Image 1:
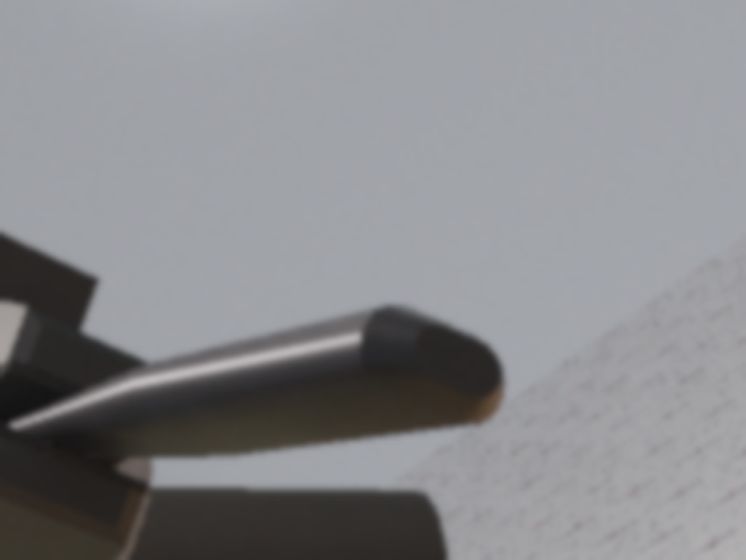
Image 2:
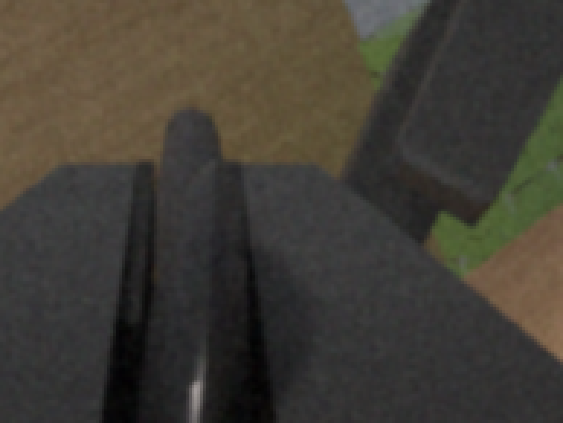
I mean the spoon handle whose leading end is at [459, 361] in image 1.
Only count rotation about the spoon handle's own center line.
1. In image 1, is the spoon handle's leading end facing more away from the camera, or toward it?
toward
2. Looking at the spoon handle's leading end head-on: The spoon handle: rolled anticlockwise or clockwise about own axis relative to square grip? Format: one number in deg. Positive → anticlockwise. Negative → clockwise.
6
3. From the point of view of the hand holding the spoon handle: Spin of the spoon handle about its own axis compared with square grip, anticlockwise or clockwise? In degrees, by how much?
6° clockwise
